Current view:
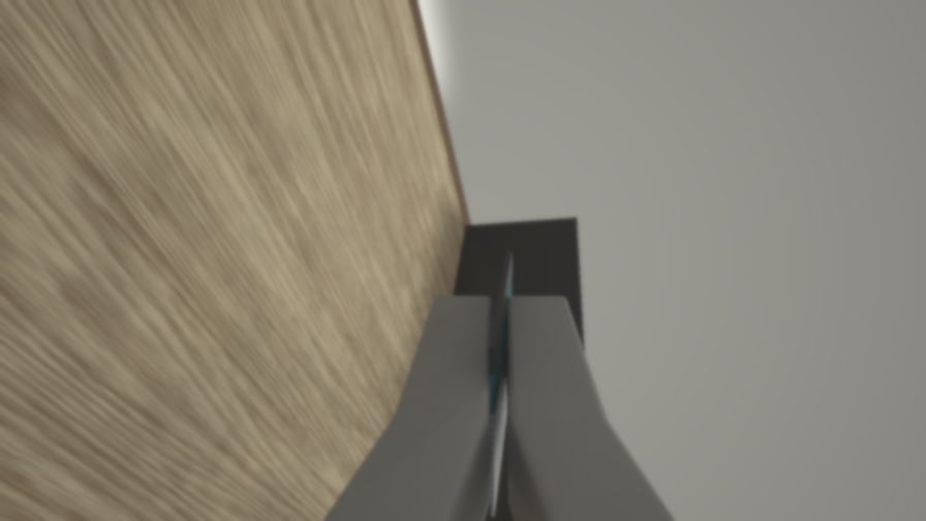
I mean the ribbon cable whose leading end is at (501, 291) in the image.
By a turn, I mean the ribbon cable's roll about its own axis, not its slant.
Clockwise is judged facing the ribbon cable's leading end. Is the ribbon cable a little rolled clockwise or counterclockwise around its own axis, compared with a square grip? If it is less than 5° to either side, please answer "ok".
clockwise
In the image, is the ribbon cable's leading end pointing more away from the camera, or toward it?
toward
